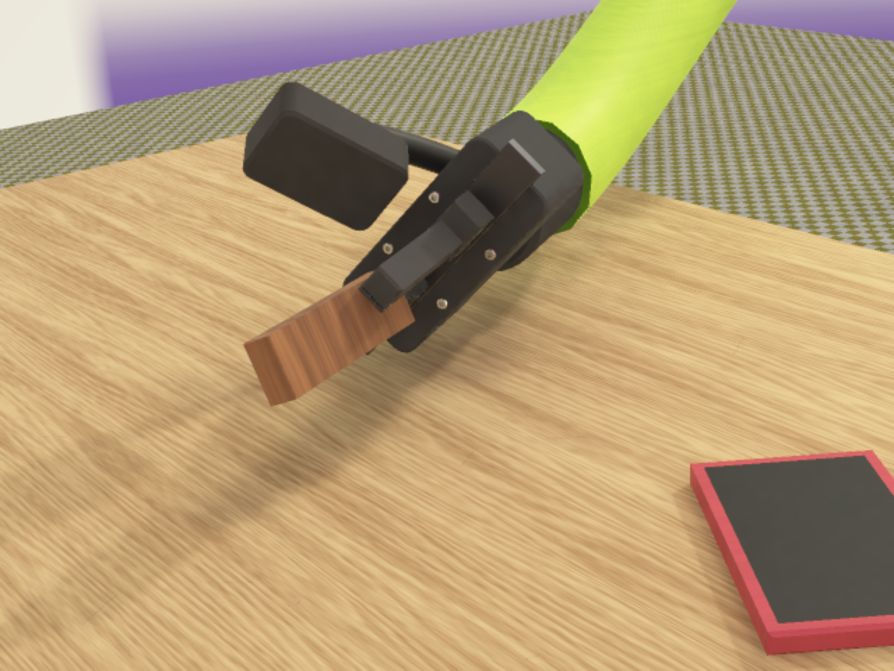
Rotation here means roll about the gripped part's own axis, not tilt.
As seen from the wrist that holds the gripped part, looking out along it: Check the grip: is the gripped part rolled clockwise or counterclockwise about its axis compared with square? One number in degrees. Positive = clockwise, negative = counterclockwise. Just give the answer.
-23
